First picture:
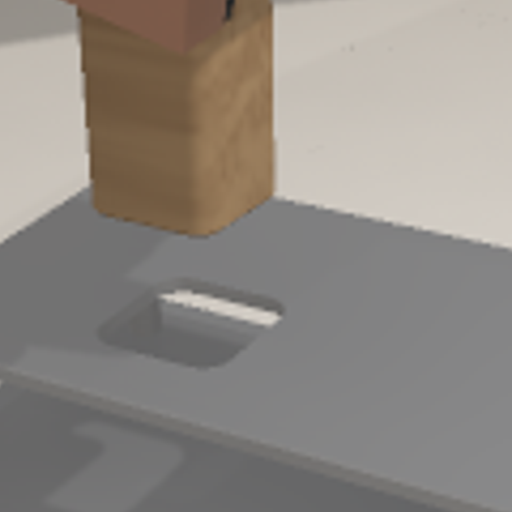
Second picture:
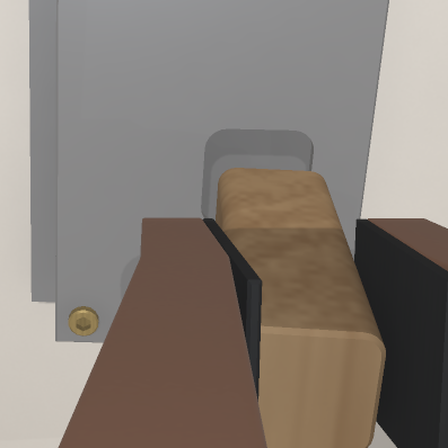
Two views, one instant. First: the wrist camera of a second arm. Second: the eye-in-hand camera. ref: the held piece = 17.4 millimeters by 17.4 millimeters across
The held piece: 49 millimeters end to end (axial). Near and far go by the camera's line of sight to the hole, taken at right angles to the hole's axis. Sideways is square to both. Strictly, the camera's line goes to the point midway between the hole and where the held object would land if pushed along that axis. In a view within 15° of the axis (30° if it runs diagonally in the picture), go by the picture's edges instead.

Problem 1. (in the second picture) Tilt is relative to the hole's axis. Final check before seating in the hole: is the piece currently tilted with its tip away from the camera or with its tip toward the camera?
It is tilted with its tip 2° away from the camera.

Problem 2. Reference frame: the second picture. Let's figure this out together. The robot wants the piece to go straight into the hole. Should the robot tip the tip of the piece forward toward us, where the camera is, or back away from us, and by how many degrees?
Forward toward us, 2 degrees.

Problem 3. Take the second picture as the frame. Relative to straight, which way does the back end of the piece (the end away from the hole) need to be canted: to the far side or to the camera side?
Far side

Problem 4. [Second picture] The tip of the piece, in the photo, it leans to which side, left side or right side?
right

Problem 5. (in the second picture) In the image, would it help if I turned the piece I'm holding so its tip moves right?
No

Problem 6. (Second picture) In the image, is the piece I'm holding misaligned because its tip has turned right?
Yes
